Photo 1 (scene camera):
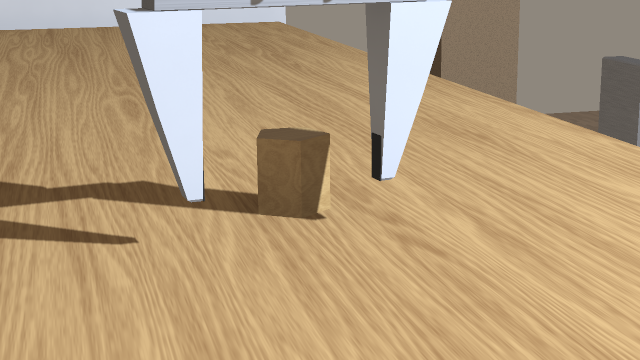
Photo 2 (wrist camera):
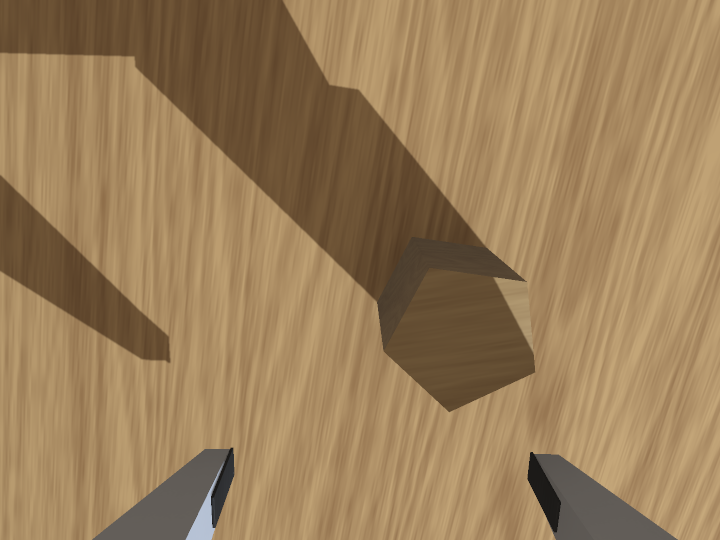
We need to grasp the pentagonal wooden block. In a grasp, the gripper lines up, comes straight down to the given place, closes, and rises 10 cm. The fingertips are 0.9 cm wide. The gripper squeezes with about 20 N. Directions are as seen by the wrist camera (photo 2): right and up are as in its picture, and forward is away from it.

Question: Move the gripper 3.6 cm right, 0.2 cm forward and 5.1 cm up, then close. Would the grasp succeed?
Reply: Yes.

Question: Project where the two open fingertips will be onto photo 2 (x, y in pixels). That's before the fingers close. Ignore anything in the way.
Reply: [354, 288] and [644, 294]

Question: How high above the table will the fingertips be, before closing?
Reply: 0.9 cm
